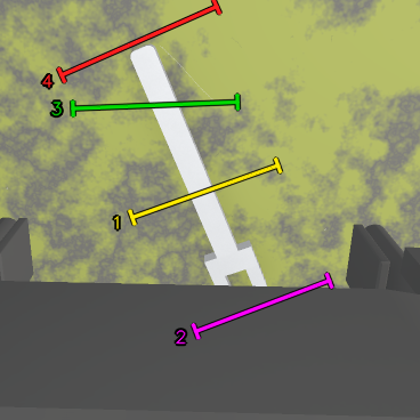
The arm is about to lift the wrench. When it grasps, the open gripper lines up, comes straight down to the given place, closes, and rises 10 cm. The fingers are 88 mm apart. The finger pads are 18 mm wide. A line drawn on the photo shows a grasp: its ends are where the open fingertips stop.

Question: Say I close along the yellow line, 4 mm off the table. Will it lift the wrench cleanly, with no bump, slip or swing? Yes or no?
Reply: Yes
